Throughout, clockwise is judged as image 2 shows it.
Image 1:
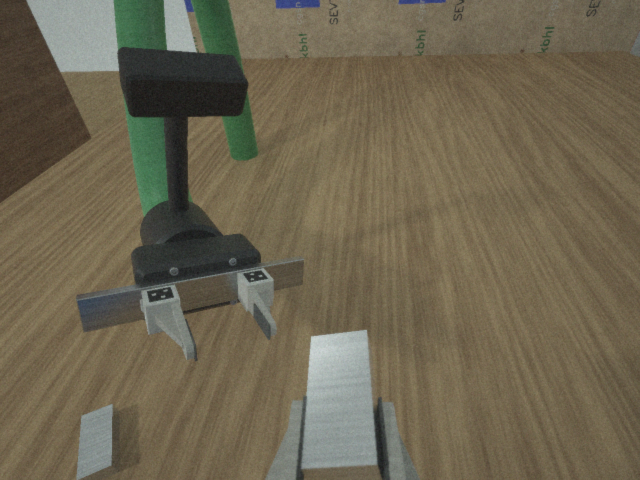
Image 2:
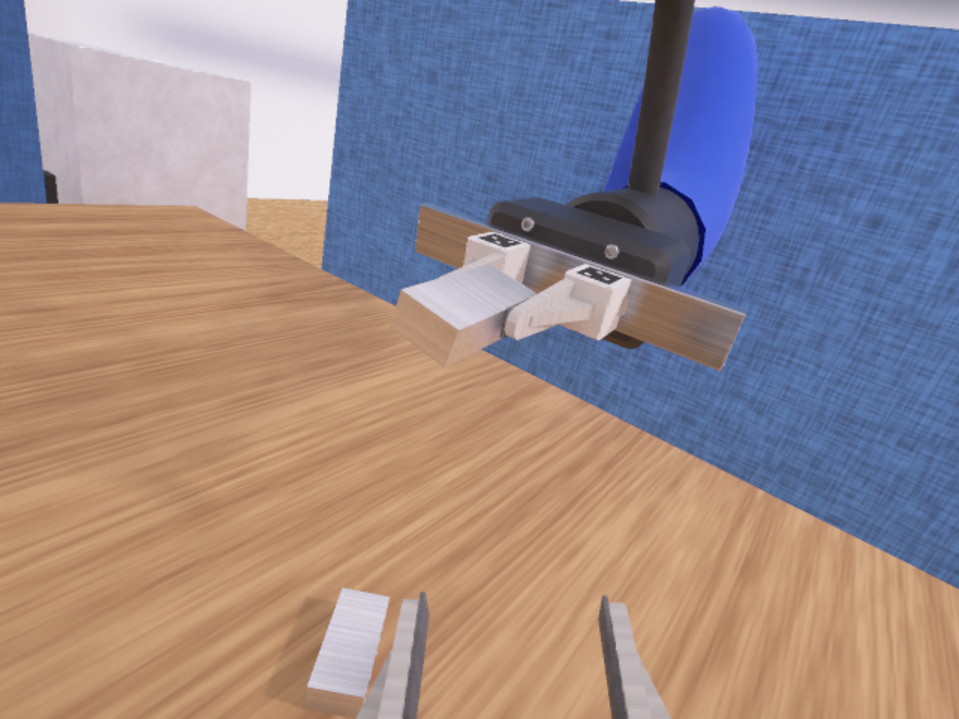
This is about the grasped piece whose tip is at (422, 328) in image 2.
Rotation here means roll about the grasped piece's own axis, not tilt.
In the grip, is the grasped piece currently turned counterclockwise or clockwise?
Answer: clockwise
